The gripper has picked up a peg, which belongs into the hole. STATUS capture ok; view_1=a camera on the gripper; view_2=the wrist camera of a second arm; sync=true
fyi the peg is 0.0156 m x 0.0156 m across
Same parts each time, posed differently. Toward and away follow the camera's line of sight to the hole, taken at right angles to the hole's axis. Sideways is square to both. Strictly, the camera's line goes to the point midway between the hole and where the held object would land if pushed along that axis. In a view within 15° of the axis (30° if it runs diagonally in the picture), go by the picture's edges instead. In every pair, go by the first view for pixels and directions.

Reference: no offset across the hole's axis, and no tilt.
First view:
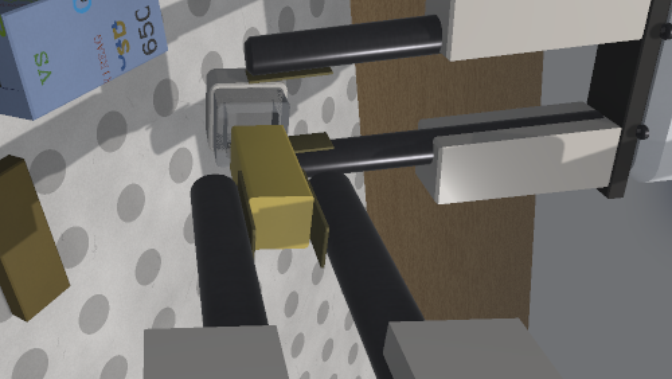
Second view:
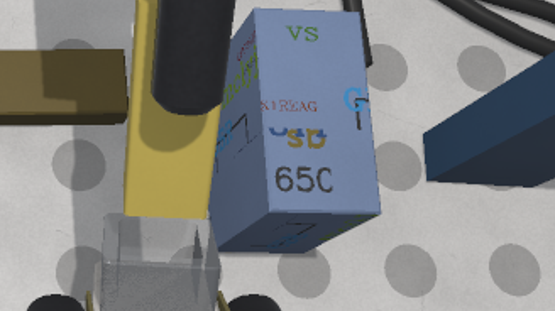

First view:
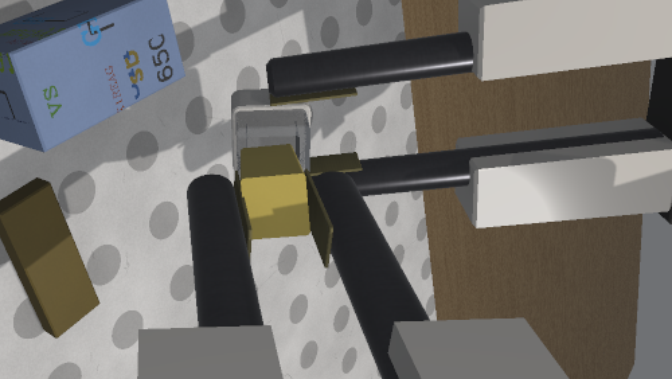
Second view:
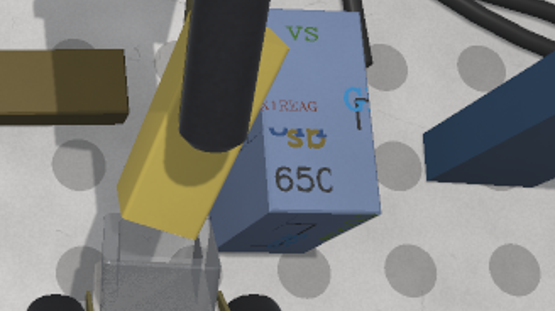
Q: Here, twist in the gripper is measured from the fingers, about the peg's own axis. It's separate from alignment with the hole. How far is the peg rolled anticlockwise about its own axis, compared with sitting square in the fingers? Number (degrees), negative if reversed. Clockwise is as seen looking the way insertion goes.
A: 6
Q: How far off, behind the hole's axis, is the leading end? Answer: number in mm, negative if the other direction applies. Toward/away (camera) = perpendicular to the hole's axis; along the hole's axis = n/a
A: 1.0
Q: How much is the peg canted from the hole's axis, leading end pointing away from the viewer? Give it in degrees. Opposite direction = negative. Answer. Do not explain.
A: 18
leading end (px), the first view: (268, 171)
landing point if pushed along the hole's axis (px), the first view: (267, 163)

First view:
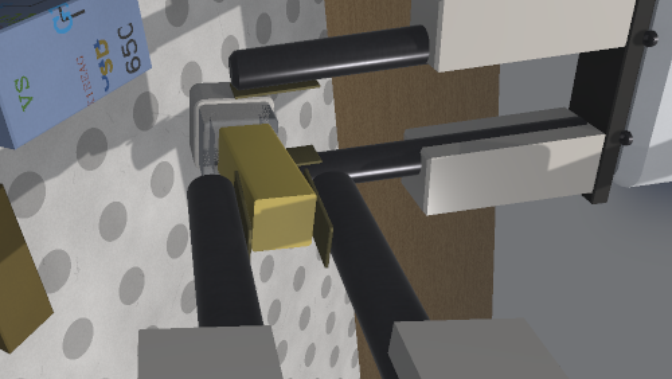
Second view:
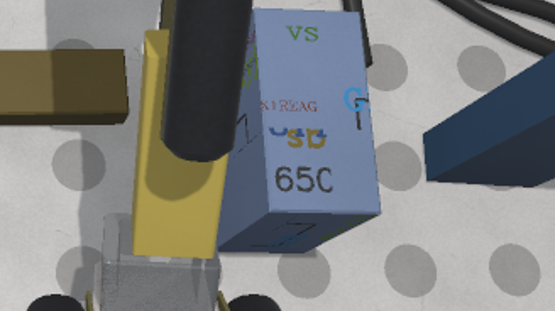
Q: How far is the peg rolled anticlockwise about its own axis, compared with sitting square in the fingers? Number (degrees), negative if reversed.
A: 0
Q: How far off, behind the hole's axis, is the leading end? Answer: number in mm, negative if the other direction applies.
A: -1.7
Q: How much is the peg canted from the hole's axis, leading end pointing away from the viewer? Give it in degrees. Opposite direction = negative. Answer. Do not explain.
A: -2
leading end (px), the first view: (243, 148)
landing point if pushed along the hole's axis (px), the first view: (243, 146)
